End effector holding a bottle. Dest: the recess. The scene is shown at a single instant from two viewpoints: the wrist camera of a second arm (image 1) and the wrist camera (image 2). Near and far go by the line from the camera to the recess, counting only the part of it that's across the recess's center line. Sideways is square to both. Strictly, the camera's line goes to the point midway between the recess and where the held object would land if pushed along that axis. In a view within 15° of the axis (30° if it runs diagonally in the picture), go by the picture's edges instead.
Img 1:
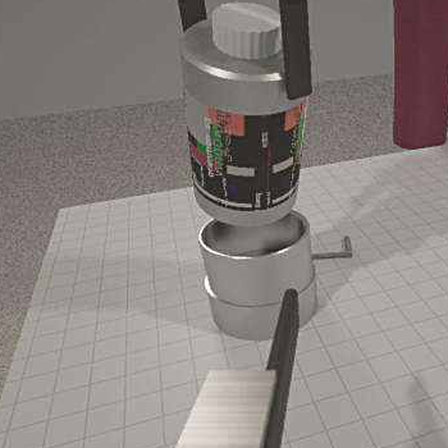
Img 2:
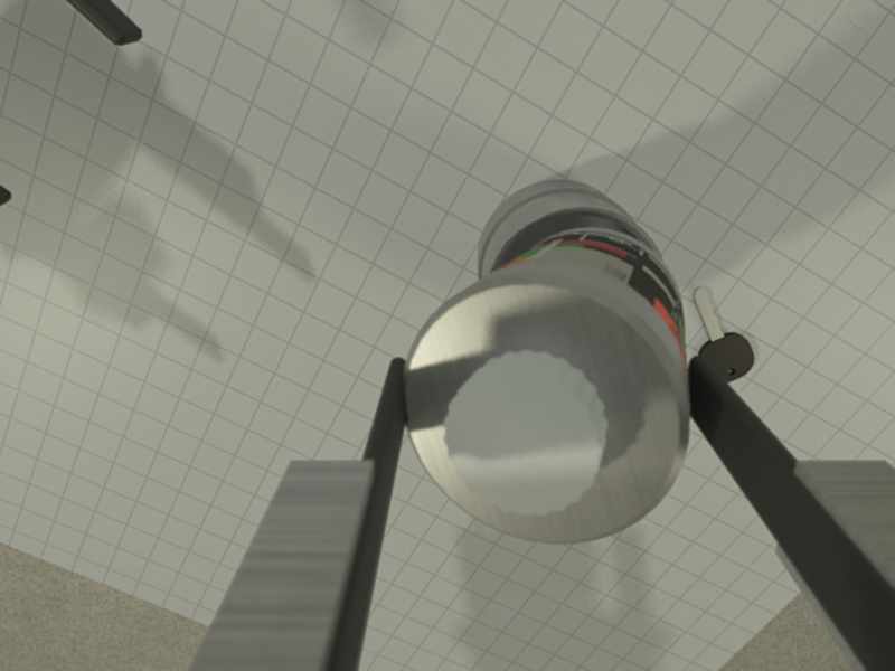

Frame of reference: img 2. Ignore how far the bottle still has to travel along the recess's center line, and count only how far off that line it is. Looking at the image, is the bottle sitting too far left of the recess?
No
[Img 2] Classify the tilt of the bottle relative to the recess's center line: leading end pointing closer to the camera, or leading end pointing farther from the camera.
farther
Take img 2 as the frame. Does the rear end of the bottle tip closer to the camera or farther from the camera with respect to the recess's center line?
closer
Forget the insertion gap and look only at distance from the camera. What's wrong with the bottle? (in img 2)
Too close to the camera.
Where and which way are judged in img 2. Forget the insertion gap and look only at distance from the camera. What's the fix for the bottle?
Move it away from the camera.
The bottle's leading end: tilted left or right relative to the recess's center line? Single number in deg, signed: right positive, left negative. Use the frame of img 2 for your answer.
13
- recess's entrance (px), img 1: (254, 228)
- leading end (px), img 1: (246, 192)
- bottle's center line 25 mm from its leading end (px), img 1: (246, 160)
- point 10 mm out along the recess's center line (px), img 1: (252, 215)
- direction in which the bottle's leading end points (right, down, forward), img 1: [-0.13, 0.64, 0.76]
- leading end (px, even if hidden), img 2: (588, 316)
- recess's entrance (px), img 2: (575, 299)
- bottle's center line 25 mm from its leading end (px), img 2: (578, 335)
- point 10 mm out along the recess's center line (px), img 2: (579, 307)
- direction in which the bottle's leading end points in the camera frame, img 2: [0.35, -0.27, 0.90]
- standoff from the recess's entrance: 27 mm
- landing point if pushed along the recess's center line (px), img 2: (575, 293)
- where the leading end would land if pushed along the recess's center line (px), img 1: (251, 230)
